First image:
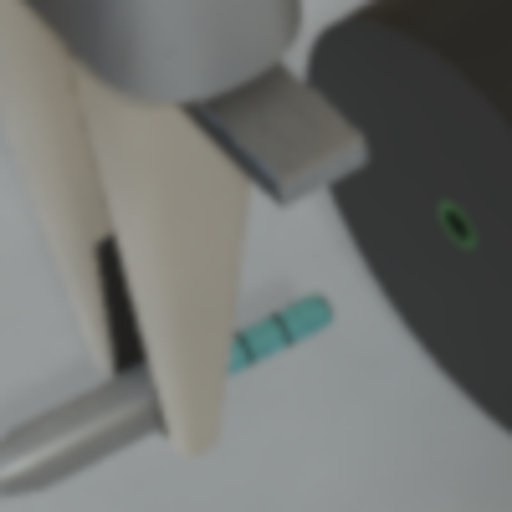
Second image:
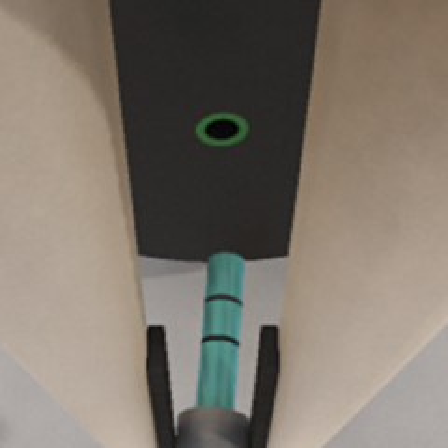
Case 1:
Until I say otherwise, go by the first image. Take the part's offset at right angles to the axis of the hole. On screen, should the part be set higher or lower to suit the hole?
lower
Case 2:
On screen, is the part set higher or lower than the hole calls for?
higher
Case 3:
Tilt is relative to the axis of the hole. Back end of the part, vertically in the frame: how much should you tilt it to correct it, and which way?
6°, down
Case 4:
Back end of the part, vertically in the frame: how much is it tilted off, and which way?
6°, up
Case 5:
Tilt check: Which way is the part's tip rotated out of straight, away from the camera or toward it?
The tip is rotated 4° toward the camera.
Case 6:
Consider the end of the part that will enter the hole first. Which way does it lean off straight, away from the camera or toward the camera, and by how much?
Toward the camera, 4°
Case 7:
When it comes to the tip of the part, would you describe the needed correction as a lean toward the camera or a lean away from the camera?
Away
